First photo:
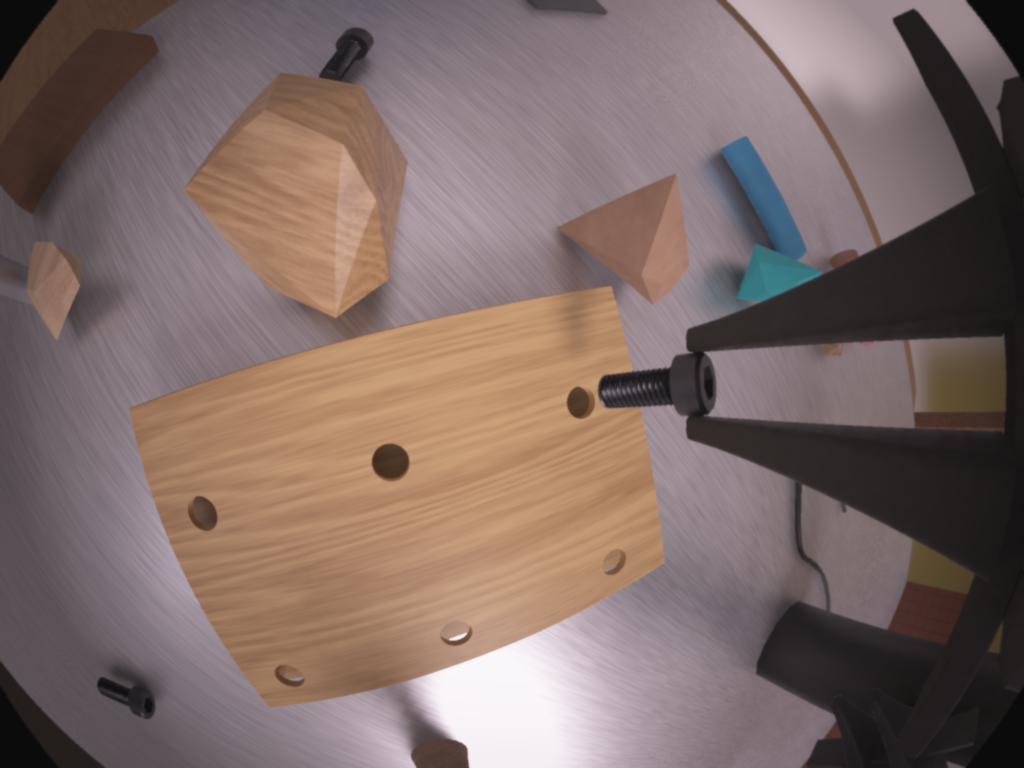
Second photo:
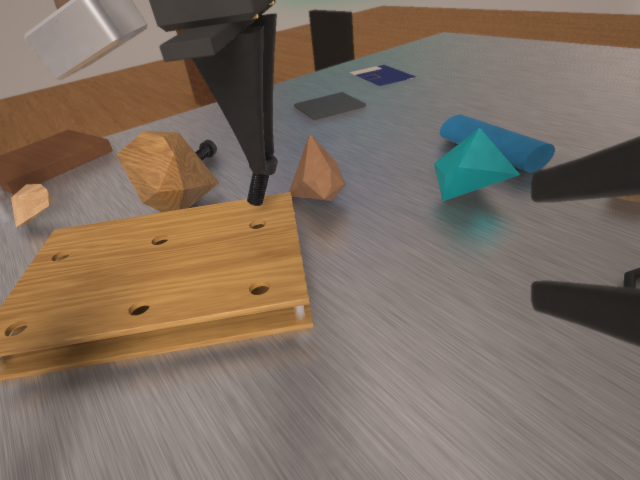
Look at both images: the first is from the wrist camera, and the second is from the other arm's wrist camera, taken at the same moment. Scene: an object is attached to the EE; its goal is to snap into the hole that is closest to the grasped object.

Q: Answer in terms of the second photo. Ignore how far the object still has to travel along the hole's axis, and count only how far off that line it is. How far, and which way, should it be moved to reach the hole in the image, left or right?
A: 1.2 mm left

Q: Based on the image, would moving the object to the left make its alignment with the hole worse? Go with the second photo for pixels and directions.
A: No

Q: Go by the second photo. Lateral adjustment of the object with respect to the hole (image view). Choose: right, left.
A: Left

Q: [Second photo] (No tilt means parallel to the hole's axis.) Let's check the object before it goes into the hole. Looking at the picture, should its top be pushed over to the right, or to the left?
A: Left

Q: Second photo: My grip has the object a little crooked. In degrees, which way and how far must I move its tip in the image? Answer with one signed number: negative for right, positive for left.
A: -21°

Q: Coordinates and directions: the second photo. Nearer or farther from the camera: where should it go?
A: nearer

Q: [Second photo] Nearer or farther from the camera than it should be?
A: farther

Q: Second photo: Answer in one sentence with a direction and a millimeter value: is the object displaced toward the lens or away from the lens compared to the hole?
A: It is displaced 3.0 mm away from the lens.
